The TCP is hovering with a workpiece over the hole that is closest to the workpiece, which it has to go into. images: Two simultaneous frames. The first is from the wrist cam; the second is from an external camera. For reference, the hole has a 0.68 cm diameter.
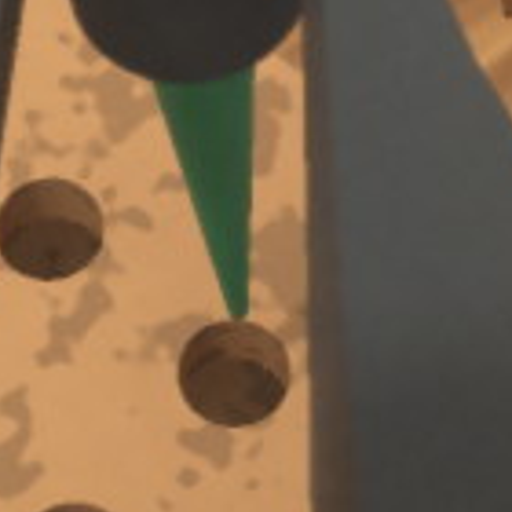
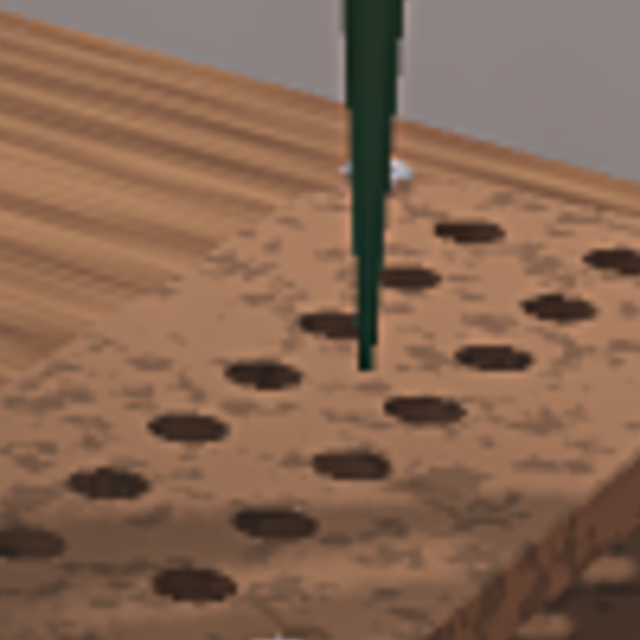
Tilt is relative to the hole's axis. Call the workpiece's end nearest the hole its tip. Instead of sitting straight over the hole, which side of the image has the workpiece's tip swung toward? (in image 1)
Right

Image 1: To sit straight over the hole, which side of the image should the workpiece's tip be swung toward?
Left

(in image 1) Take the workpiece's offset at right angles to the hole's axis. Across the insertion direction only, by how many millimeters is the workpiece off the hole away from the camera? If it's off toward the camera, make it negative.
+0.8 mm

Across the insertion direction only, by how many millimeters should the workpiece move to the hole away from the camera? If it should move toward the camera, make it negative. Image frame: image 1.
-0.8 mm

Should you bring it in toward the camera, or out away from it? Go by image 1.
In toward the camera
